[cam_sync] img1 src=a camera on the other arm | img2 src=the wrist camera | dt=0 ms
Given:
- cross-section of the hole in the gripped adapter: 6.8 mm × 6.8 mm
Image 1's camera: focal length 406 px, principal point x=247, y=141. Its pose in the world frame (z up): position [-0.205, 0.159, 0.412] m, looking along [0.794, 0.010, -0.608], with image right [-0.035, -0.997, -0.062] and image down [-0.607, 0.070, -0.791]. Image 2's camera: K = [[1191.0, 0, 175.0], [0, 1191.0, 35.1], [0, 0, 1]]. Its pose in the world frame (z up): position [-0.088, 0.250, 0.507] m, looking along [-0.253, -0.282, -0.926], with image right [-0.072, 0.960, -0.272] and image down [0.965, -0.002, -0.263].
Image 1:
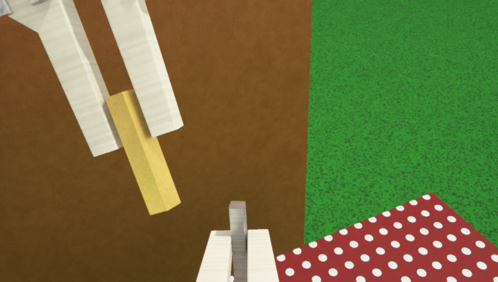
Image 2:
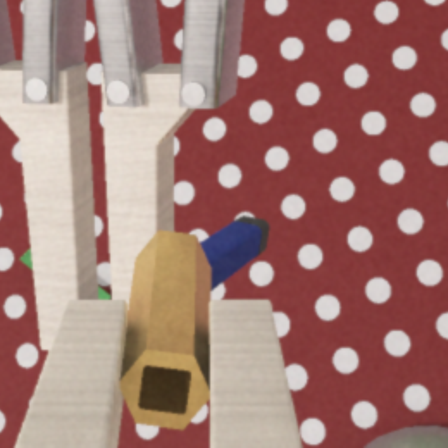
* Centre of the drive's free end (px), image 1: x=237, y=204
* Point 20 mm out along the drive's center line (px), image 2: x=26, y=390
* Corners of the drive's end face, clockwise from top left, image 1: x=231, y=200, x=245, y=201, x=243, y=209, x=228, y=208
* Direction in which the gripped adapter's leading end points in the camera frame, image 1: [0.32, 0.94, 0.14]
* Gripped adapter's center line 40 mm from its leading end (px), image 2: x=165, y=379
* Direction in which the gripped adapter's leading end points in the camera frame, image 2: [0.03, -0.23, 0.97]
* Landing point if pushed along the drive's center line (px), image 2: x=195, y=248
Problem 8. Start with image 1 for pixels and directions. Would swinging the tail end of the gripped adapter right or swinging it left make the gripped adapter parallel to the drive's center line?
Right
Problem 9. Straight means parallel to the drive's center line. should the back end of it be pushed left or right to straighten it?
right
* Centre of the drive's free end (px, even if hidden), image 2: x=70, y=360
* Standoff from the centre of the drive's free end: 14 mm
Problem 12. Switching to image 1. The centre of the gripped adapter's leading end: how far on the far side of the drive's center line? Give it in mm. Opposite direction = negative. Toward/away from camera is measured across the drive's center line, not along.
-19
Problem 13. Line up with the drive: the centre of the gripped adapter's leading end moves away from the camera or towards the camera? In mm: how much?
Away, 19 mm
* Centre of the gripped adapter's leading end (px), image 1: x=164, y=207
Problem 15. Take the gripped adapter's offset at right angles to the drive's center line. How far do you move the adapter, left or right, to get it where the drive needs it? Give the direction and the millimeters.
28 mm right
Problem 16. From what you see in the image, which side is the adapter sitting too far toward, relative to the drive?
The left
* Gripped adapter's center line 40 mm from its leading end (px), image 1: x=124, y=101
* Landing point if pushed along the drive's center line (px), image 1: x=169, y=240
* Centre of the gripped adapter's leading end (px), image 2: x=173, y=262
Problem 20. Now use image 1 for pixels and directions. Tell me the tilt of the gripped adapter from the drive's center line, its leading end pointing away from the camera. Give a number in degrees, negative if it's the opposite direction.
-15
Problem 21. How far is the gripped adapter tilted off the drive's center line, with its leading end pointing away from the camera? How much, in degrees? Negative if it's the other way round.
-15
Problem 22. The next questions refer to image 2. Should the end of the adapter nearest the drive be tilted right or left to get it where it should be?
right
